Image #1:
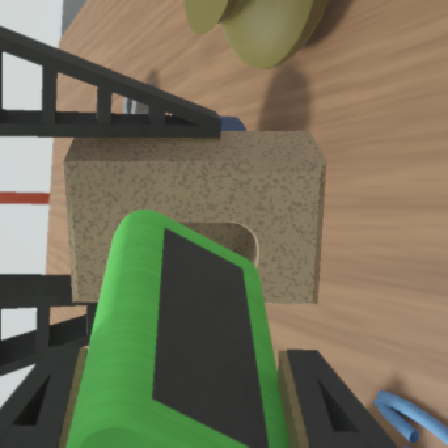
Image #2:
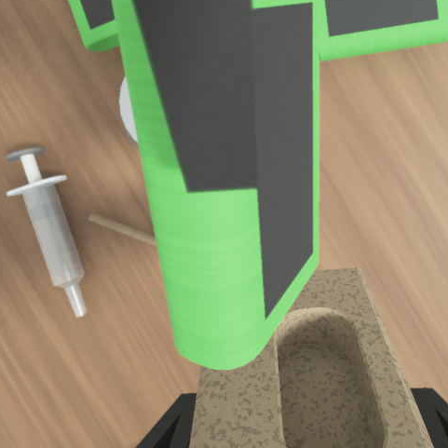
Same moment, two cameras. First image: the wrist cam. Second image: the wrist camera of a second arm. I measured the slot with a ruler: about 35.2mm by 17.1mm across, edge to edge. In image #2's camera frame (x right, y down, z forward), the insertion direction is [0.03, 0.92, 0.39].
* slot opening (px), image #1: (185, 253)
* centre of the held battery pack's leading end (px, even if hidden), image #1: (186, 259)
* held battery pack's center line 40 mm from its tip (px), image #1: (185, 423)
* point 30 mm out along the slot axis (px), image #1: (187, 341)
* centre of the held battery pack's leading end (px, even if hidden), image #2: (255, 295)
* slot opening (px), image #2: (323, 373)
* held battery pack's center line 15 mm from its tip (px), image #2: (249, 219)
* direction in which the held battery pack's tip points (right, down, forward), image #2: [0.03, 0.92, 0.40]
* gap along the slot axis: 19.9 mm
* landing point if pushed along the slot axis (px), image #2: (261, 379)
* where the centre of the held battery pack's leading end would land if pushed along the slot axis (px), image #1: (185, 210)

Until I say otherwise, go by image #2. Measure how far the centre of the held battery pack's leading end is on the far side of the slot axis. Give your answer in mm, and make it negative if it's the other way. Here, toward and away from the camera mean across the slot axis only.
-0.8

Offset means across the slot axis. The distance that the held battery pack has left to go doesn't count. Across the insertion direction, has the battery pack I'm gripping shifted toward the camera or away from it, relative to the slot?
It has shifted toward the camera.

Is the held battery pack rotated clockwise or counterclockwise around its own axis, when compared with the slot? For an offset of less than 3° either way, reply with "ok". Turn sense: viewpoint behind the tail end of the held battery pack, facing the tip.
clockwise

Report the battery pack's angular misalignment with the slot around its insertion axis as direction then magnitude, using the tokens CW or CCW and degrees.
CW 30

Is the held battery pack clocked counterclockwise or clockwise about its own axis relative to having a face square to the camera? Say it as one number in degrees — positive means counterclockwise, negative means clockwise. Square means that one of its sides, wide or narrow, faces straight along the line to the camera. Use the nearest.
-33

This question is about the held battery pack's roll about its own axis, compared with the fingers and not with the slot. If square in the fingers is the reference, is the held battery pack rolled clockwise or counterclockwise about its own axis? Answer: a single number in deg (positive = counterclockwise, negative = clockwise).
-30

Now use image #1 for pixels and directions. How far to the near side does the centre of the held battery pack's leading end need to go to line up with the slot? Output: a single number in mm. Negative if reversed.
-11.9
